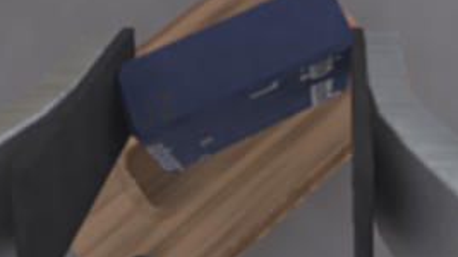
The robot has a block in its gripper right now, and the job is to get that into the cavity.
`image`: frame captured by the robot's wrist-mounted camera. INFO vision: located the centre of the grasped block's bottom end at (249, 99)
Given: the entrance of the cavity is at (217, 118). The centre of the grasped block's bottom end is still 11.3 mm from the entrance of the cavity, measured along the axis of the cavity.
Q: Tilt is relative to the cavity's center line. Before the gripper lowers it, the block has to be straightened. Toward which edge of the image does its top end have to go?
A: Right
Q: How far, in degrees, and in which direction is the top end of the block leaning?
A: 2° to the left
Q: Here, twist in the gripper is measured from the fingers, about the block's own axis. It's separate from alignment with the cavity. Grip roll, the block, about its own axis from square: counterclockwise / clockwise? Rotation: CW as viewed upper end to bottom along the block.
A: Counterclockwise
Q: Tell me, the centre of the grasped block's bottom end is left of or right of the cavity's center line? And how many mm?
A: Right, 5 mm
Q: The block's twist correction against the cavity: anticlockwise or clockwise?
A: The twist correction is anticlockwise.
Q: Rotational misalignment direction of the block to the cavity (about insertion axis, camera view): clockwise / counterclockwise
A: clockwise
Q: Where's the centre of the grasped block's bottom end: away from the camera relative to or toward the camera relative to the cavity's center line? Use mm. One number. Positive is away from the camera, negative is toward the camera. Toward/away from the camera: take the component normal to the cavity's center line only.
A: -2
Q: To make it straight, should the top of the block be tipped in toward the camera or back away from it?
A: It should be tipped 3 degrees back away from the camera.
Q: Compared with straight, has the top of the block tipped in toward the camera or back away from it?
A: It has tipped 3 degrees in toward the camera.
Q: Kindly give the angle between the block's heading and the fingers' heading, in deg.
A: 40°
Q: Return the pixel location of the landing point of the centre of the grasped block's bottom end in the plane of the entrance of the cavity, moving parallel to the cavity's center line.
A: (254, 122)
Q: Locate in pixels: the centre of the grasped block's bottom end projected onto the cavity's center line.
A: (210, 94)
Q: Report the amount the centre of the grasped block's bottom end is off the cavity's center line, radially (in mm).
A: 6 mm
